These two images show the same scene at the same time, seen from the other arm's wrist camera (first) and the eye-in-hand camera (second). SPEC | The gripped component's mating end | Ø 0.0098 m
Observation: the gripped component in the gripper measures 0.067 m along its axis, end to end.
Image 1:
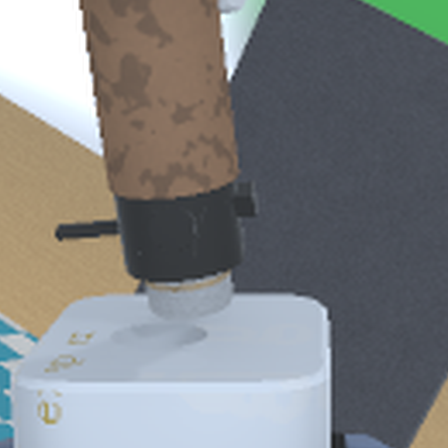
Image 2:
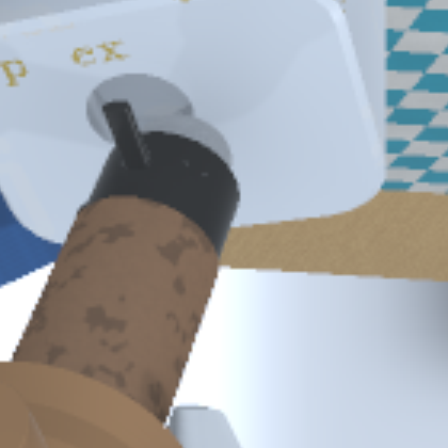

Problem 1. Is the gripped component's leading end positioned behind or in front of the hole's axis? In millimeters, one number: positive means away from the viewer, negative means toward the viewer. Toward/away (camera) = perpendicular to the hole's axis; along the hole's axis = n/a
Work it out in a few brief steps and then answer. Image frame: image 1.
Image 1: tip at (191, 303), hole at (159, 335)
Image 2: tip at (185, 149), hole at (139, 113)
Let g be the gap along the axis, d the offset away from image 1's camera, and s the offset to the right in image 1
s ≈ 3.8 mm
In image 1 it looks 3.5 mm out along the axis: 0.97 g + 0.25 d = 3.5
In image 2 it looks 5.2 mm across the axis (right is positive): 0.86 d + 0.51 s = 5.2
Solving: g = 2.6 mm, d = 3.8 mm
Answer: 3.8

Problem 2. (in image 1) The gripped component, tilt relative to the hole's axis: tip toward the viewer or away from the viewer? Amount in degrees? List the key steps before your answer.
If it were straight, the gripped component would be seen about 77° from end-on
It's seen about 69° from end-on
Its tail end leans 77 - 69 = 8° toward the viewer, so its tip points away from the viewer
Answer: 8° away

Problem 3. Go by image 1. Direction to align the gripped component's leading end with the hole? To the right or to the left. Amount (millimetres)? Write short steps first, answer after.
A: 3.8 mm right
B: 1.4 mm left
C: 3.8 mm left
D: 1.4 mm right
Tip at (191, 303), hole at (159, 335)
Gap along the axis ≈ 2.7 mm
Pushed straight in, it lands at (192, 326)
Its miss has a component of 33.3 px to the right
Scale that way ≈ 8.75 px/mm
Offset = 33.3 / 8.75 = 3.8 mm
Answer: C
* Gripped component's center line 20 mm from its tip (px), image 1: (168, 134)
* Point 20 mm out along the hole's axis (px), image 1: (153, 157)
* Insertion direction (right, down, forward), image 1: [0.00, 0.97, 0.26]
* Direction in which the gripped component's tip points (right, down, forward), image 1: [0.09, 0.91, 0.40]
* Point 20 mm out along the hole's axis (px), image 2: (114, 262)
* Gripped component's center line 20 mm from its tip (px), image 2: (128, 291)
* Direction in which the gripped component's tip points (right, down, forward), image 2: [0.36, -0.69, 0.63]
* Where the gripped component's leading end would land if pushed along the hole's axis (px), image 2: (187, 131)

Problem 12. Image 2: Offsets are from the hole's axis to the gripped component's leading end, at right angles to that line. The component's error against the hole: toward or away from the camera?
Away

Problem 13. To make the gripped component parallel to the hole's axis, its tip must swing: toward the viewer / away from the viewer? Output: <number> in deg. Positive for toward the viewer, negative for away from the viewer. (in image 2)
1
